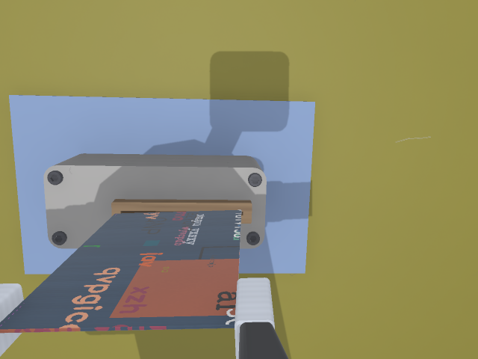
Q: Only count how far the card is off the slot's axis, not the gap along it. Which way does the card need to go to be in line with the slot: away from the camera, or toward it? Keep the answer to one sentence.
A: It needs to go away from the camera.

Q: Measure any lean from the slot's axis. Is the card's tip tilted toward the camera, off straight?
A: Yes.

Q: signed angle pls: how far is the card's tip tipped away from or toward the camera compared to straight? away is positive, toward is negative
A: -2°

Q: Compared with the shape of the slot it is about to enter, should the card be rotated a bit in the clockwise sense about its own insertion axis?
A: Yes

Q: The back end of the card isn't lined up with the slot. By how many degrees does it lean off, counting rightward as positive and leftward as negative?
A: -4°

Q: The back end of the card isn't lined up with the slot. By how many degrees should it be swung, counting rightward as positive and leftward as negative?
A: +4°

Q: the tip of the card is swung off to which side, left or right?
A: right

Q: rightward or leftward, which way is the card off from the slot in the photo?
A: leftward
